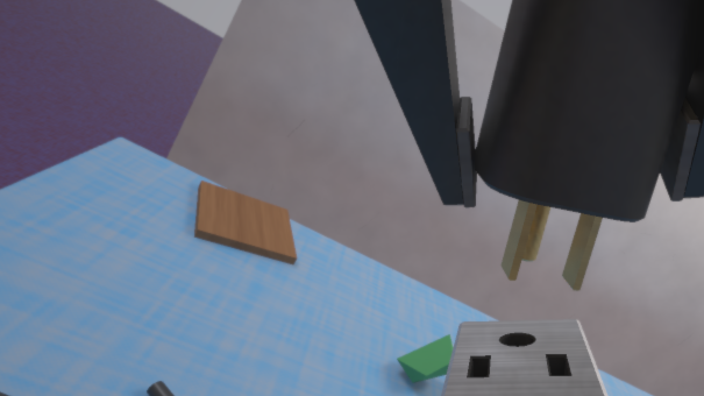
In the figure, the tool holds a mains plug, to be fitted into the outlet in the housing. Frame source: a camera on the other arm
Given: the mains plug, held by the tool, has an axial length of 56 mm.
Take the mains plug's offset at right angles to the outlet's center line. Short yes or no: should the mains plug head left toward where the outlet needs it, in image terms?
Yes
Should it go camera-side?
Yes.
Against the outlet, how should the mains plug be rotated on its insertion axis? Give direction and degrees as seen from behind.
Clockwise 14°
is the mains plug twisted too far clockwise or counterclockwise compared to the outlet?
counterclockwise
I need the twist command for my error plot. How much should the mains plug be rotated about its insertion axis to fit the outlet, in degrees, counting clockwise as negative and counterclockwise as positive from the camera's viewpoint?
-14°
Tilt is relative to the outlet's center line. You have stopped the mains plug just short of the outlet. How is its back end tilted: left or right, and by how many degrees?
Right, 16°
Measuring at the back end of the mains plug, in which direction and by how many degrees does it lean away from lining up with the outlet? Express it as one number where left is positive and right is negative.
-16°
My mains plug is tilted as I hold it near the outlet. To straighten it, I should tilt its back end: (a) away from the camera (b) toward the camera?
a
